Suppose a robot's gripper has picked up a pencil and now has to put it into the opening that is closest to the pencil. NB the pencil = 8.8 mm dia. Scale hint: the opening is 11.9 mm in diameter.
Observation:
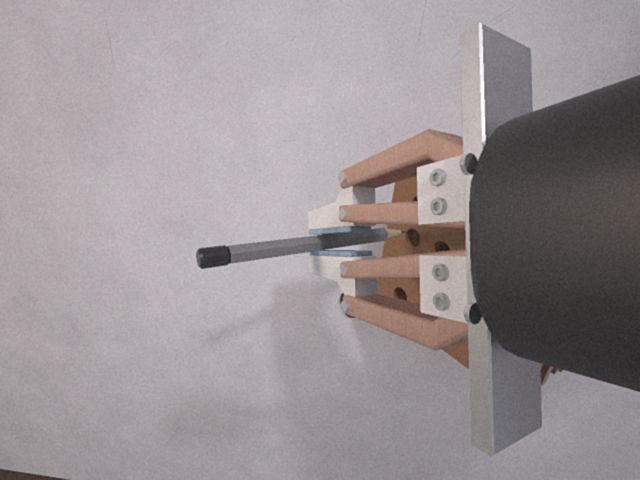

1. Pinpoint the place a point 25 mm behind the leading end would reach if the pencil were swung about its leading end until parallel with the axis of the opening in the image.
[375, 237]

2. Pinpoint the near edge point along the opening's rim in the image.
[420, 236]

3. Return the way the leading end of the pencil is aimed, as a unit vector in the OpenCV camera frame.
[0.83, -0.10, 0.55]

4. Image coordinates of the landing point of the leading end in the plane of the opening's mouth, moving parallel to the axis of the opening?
[408, 230]

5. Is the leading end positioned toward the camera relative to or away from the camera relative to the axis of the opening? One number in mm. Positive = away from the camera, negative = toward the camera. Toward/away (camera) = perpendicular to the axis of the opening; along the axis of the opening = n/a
1.5

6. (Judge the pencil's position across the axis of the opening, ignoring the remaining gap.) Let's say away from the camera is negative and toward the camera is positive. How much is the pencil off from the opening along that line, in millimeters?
-1.5 mm

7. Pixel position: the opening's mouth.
[412, 237]

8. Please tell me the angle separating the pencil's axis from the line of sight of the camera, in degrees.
42 degrees

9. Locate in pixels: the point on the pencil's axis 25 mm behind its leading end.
[375, 235]

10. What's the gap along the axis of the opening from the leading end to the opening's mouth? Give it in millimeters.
3.5 mm

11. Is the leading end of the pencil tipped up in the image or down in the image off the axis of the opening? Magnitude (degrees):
down, 3 degrees

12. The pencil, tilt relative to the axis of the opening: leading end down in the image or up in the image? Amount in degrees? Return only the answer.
down, 3 degrees
